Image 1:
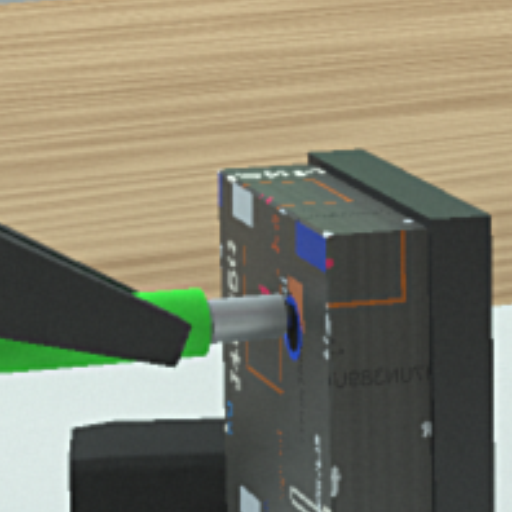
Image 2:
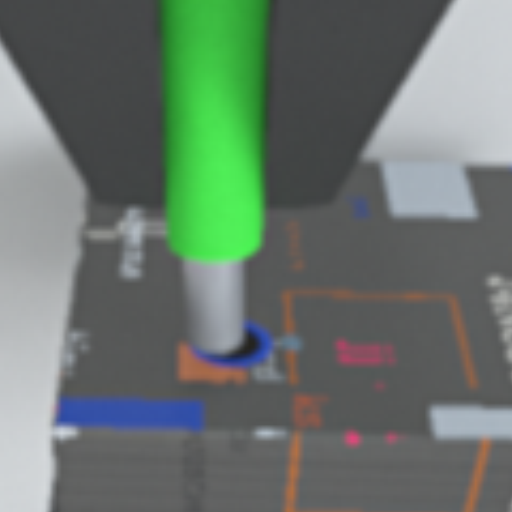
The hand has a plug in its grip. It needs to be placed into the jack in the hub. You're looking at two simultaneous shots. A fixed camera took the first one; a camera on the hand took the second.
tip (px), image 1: (286, 315)
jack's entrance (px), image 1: (292, 327)
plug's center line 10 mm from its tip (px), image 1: (209, 321)
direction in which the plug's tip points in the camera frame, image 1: [0.91, -0.09, 0.40]
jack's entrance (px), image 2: (231, 343)
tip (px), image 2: (214, 343)
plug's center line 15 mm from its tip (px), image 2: (214, 195)
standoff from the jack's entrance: 1.2 mm
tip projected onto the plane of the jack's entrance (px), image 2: (213, 354)
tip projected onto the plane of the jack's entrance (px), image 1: (295, 314)
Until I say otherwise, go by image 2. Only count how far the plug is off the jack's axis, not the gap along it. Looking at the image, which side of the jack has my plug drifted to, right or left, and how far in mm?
Left, 1.7 mm
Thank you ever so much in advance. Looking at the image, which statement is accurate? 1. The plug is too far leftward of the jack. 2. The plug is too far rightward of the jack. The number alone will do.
1
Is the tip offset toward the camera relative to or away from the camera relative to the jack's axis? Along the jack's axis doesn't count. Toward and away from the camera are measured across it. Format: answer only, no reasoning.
toward
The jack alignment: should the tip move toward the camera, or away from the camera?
away
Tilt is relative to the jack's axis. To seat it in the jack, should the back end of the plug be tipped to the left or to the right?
right
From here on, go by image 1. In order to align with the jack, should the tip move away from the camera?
yes
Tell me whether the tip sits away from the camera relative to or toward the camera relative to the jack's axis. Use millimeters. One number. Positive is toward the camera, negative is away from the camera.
+2.1
